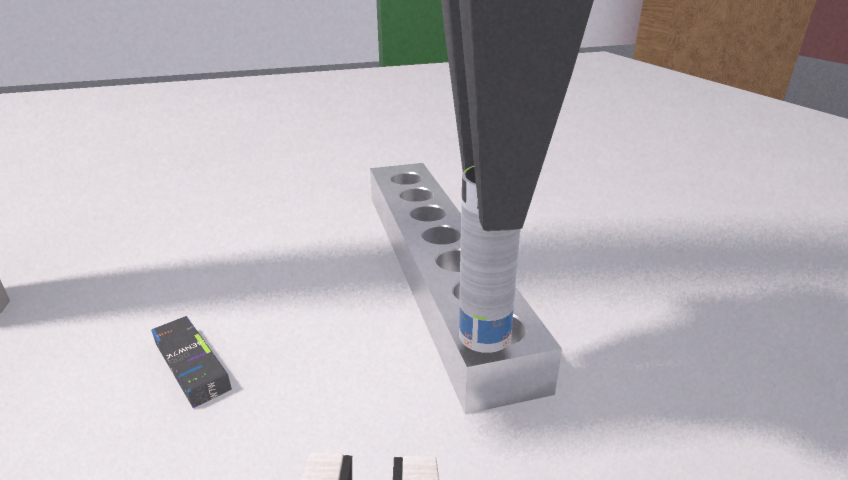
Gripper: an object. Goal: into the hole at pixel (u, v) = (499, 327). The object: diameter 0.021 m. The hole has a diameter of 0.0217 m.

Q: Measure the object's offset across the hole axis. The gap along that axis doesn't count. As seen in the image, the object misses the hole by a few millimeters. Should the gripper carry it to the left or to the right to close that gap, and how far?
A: To the right, 5.8 mm
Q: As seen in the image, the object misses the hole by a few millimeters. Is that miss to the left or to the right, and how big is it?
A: To the left, 5.8 mm
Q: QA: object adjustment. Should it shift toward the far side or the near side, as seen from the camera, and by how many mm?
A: Far side, 11.8 mm
